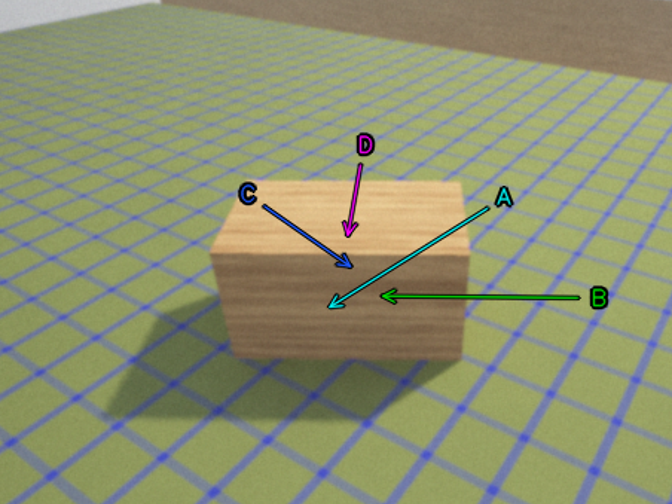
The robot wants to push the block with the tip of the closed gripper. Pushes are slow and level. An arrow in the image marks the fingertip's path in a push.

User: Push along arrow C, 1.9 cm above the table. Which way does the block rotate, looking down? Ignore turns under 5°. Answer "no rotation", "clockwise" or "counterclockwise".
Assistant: counterclockwise
